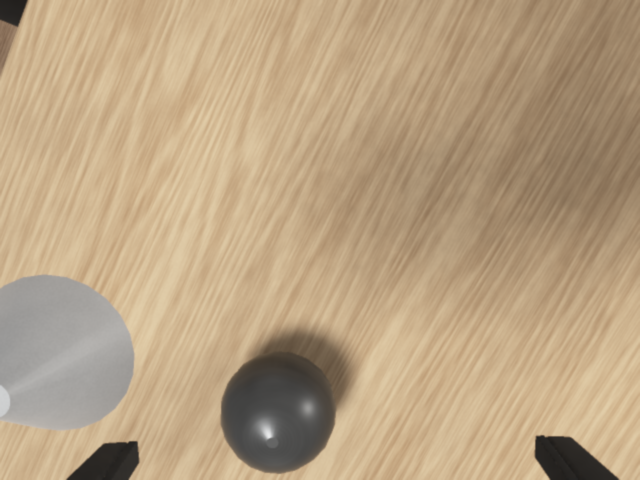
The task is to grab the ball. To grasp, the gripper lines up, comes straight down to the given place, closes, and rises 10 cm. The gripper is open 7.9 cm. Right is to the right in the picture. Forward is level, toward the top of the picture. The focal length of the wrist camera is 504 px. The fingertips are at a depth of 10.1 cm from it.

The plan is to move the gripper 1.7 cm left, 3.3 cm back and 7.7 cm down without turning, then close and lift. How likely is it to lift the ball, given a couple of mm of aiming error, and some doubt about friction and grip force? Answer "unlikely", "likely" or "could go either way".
could go either way

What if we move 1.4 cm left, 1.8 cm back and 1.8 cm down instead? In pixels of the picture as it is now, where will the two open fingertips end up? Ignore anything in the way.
[115, 474] and [440, 470]

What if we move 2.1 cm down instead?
[171, 400] and [498, 395]
